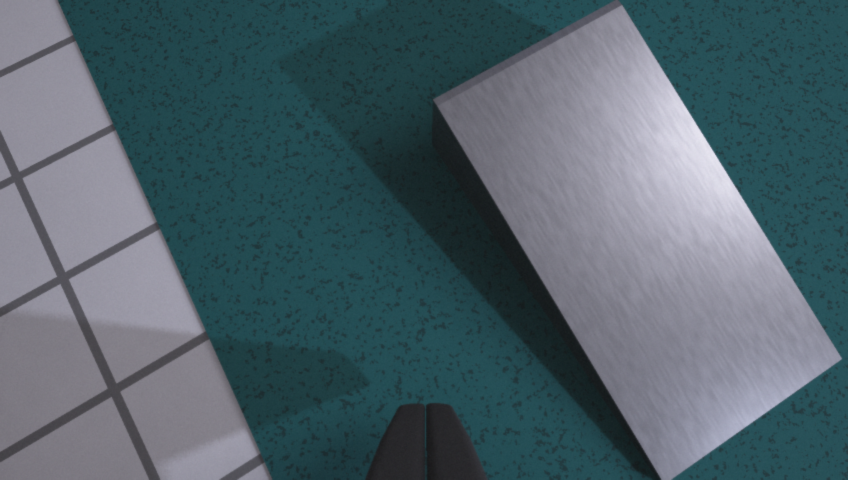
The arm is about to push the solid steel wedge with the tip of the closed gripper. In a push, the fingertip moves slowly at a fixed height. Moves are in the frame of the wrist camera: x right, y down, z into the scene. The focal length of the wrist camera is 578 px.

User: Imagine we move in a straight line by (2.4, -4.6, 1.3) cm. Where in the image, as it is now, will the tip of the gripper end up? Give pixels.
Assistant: (522, 205)

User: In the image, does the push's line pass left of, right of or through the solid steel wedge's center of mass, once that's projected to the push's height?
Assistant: Left of it

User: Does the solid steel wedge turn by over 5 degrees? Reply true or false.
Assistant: true

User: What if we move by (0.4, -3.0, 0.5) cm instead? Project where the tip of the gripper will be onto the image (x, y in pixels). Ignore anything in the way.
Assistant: (443, 270)

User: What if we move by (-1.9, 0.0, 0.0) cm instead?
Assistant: (339, 411)
